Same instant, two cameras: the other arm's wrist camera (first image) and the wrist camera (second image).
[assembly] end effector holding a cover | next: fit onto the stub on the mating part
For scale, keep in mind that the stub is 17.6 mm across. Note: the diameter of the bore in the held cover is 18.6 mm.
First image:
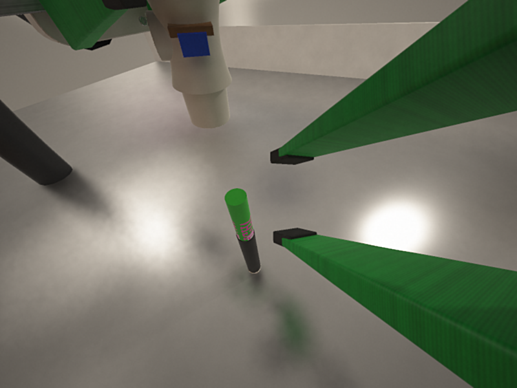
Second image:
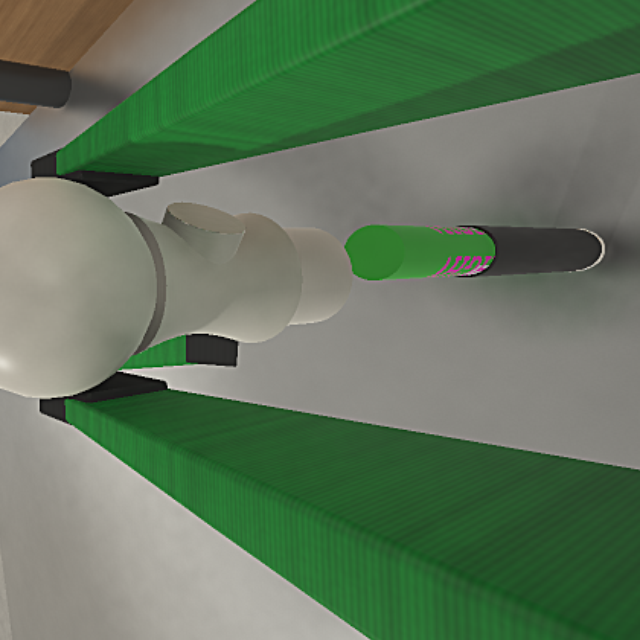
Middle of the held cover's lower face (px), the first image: (210, 117)
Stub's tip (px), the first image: (235, 196)
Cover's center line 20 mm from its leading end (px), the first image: (202, 80)
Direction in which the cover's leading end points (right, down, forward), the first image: [-0.01, 0.60, 0.80]
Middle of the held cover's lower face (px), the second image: (306, 275)
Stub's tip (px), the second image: (372, 252)
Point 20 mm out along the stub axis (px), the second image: (334, 253)
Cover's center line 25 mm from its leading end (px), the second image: (225, 278)
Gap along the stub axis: 57 mm
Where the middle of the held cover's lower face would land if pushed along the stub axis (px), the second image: (427, 269)
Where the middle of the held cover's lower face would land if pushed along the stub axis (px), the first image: (229, 183)
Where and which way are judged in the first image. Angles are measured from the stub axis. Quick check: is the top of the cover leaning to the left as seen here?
No.
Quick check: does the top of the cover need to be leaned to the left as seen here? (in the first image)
Yes.
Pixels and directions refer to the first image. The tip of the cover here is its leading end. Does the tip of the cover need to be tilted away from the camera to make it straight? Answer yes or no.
no
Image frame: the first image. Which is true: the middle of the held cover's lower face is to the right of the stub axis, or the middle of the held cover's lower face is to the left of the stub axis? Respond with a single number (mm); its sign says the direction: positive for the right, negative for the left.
-2
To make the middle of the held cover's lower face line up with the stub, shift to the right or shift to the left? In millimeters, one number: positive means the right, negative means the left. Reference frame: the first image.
2
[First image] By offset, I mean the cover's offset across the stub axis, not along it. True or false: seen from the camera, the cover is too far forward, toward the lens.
False
